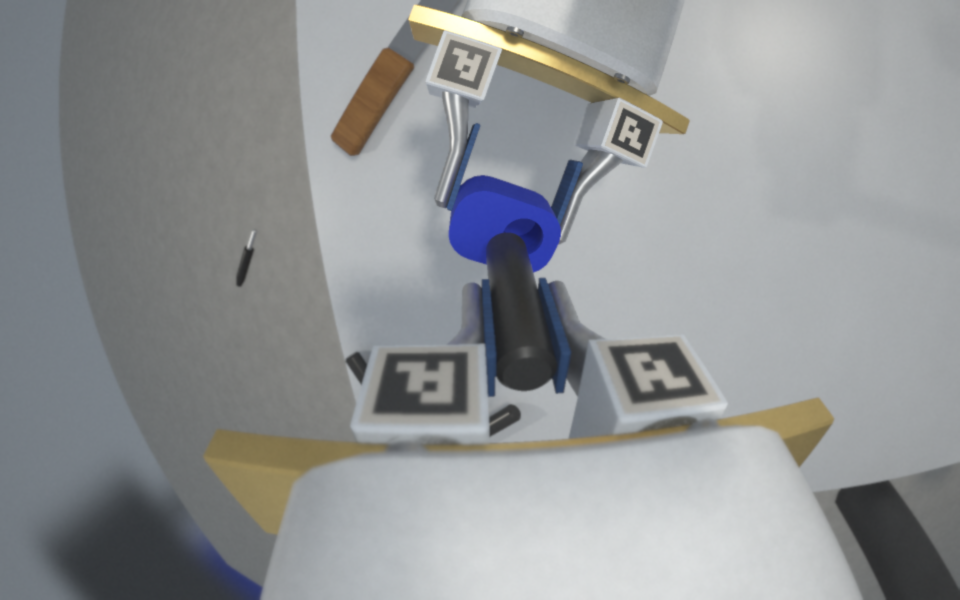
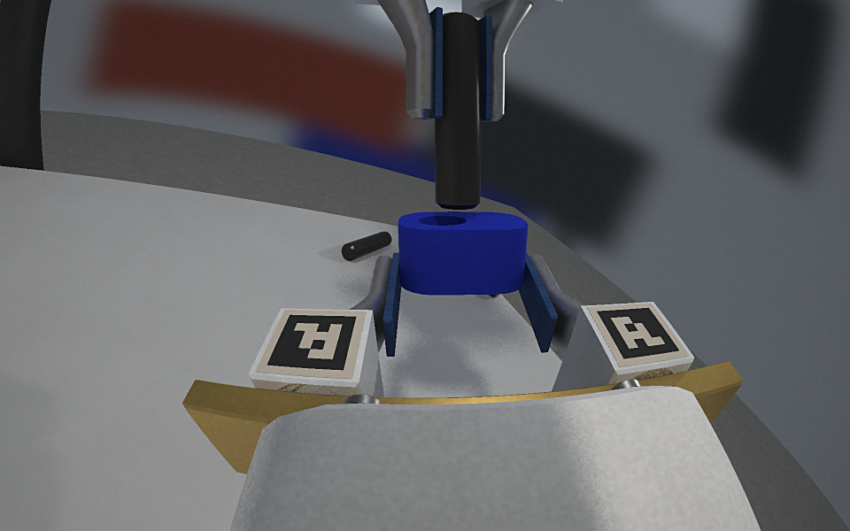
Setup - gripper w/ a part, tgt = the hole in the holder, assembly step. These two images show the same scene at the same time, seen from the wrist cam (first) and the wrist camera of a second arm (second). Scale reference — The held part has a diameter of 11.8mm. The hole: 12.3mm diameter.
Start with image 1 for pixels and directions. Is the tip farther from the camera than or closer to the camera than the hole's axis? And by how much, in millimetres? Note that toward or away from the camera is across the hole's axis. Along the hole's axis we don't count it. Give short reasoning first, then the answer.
Image 1: tip at [505, 248], hole at [522, 237]
Image 2: tip at [457, 206], hole at [442, 220]
Let g be the gap along the axis, d the offset away from image 1's camera, and s the offset to the right in image 1
s ≈ -5.7 mm
In image 1 it looks 1.8 mm out along the axis: 0.45 g + 0.89 d + 0.05 s = 1.8
In image 2 it looks 3.6 mm out along the axis: 0.98 g + 0.16 d - 0.12 s = 3.6
Solving: g = 2.8 mm, d = 0.9 mm
Answer: Farther, 0.9 mm

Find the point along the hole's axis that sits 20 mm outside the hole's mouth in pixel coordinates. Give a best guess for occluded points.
[532, 271]

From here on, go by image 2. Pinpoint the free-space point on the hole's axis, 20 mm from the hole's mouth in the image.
[442, 140]

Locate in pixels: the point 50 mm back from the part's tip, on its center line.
[456, 21]

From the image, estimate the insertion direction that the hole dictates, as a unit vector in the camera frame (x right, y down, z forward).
[0.01, 0.95, 0.32]

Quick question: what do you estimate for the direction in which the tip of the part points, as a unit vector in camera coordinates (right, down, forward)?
[0.01, 0.95, 0.32]

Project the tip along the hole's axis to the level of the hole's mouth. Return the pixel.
[457, 217]

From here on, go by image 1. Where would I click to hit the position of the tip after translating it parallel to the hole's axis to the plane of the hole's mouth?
[505, 244]
